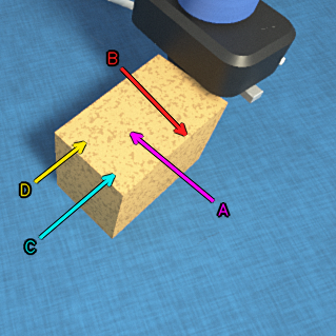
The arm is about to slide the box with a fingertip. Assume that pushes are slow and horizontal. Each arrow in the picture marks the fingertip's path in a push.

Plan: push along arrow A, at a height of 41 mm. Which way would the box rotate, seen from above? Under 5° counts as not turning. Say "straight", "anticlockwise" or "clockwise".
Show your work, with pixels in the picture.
The push goes from (212, 200) to (132, 134).
In the picture, it goes mostly left.
The center of mass is at (135, 147). Projected to the push's height, it's at (137, 138).
The push's line passes through the center of mass.
Pushing left, through the center of mass, slides it with almost no turn.
Answer: straight
